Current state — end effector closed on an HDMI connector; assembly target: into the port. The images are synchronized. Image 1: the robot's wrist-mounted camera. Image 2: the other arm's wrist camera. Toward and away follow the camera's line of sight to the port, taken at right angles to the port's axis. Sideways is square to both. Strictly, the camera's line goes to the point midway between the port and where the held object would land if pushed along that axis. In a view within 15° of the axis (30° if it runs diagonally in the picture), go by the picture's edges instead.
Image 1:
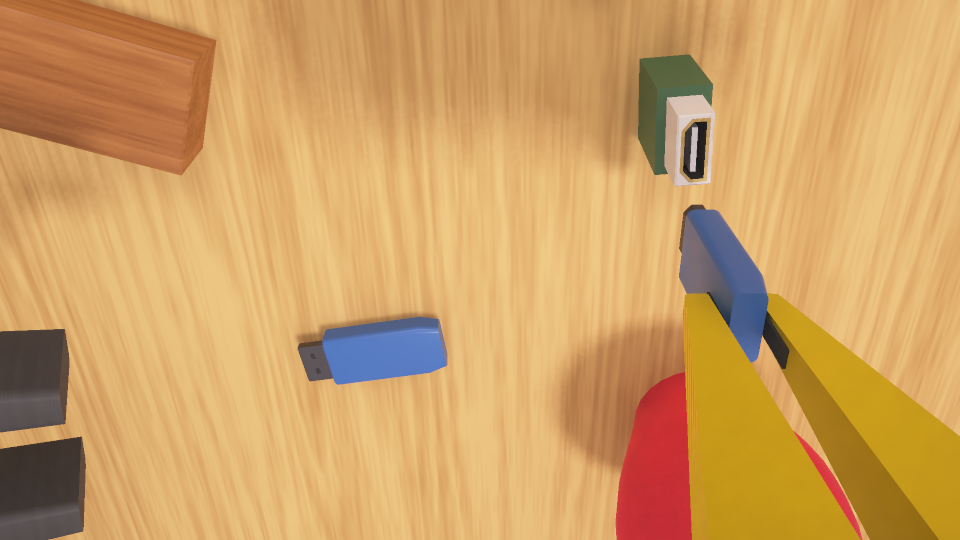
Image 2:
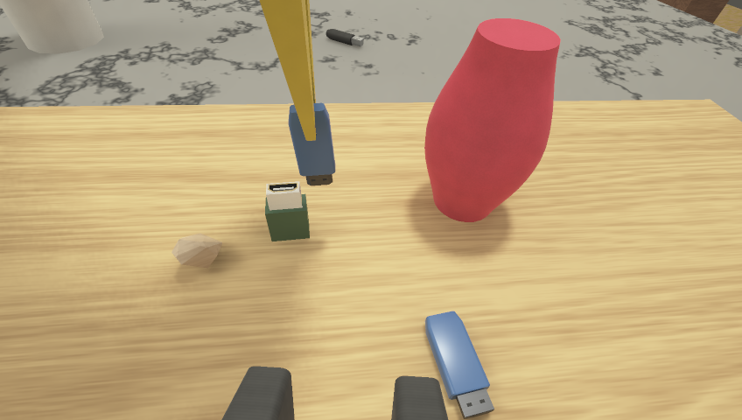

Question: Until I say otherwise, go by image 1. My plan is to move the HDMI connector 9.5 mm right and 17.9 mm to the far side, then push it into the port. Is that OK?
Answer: Not yet. That move goes the wrong way. Tilt the HDMI connector's rear end 2 deg left and 4 deg to the far side, pivoting on its tip. Roll it 5 deg counterclockwise, as seen from its rear end. Move the HDMI connector 9.5 mm right and 17.9 mm to the near side. Then push it straight in.

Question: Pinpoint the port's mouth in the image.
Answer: [694, 151]

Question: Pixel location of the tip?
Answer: [690, 230]

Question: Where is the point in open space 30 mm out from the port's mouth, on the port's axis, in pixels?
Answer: [728, 208]

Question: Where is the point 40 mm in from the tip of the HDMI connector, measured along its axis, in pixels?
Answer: [736, 311]

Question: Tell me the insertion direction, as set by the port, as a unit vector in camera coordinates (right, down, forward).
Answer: [0.00, -0.52, 0.85]

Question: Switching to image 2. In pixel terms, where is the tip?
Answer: [320, 182]

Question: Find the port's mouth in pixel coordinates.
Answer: [283, 187]

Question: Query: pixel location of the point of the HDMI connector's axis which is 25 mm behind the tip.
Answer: [313, 146]

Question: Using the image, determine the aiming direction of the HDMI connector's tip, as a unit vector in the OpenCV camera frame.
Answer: [0.02, 0.68, 0.74]

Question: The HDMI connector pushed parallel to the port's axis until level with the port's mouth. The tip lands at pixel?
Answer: [320, 185]

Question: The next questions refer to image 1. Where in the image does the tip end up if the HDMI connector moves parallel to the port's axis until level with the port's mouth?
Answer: [688, 226]
